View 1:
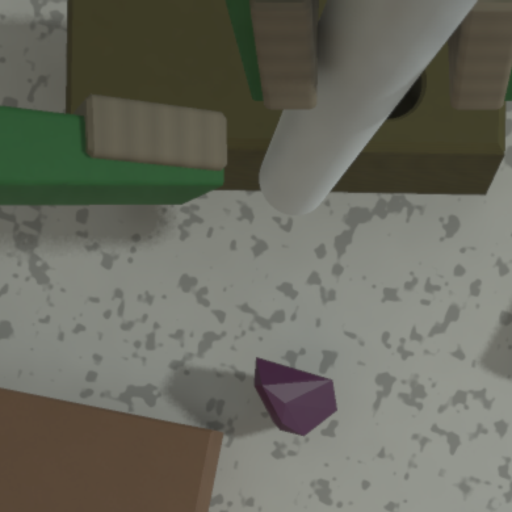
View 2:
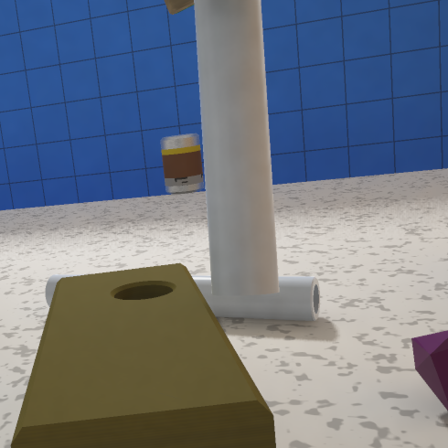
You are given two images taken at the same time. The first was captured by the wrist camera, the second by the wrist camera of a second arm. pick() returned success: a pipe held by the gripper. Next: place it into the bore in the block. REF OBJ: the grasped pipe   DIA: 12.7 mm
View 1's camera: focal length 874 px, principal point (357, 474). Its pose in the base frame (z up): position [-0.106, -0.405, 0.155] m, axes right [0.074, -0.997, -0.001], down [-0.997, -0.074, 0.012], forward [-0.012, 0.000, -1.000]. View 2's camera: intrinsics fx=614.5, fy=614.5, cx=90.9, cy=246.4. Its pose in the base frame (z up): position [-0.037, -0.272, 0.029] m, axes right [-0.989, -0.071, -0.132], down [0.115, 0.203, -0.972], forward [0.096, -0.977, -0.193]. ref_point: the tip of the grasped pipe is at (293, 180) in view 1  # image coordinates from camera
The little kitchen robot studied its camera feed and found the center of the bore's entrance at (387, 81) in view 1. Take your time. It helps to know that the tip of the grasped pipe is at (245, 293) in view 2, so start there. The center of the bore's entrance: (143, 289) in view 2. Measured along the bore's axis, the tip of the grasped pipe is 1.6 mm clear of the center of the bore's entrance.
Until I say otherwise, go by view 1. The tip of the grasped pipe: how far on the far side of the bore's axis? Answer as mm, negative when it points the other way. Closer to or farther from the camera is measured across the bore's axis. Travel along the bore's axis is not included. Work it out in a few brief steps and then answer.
View 1: leading end at (293, 180), bore at (387, 81)
View 2: leading end at (245, 293), bore at (143, 289)
Let g be the gap along the axis, d the offset away from view 1's camera, and s the offset to the right in view 1
s ≈ -18.2 mm
In view 1 it looks -17.7 mm out along the axis: 0.4 g + 0.91 d + 0.12 s = -17.7
In view 2 it looks -2.9 mm out along the axis: 0.96 g - 0.03 d + 0.27 s = -2.9
Solving: g = 1.5 mm, d = -17.7 mm
Final answer: -17.7

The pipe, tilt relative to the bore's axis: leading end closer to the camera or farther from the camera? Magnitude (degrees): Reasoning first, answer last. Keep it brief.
Leading end at (293, 180)
50 mm back along its center line: (348, 85)
If it were straight, that would be at (264, 52)
The difference has a component of 32.6 px closer to the camera
At about 7.86 px/mm, that's 32.6 / 7.86 = 4.1 mm
Its top leans asin(4.1 / 50) = 5° that way, so its leading end points farther from the camera
Final answer: 5° farther

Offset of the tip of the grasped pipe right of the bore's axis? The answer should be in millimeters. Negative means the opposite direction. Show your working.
Leading end at (293, 180), bore at (387, 81)
Gap along the axis ≈ 1.6 mm
Pushed straight in, it lands at (294, 183)
Its miss has a component of 97.9 px left
Scale that way ≈ 5.37 px/mm
Offset = 97.9 / 5.37 = 18.2 mm
Final answer: -18.2

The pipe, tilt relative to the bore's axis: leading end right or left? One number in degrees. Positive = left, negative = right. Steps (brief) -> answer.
Leading end at (293, 180)
50 mm back along its center line: (348, 85)
If it were straight, that would be at (264, 52)
The difference has a component of 81.3 px right
At about 7.82 px/mm, that's 81.3 / 7.82 = 10.4 mm
Its top leans asin(10.4 / 50) = 12° that way, so its leading end points left
Final answer: +12
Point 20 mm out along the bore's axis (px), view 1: (391, 28)
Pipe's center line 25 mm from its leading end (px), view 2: (237, 165)
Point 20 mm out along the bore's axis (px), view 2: (132, 201)
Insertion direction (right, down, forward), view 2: [0.13, 0.97, 0.19]
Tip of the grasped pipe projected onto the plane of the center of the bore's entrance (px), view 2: (245, 300)

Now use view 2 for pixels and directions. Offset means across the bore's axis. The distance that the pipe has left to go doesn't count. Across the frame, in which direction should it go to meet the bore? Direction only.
left

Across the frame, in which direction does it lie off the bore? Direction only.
right
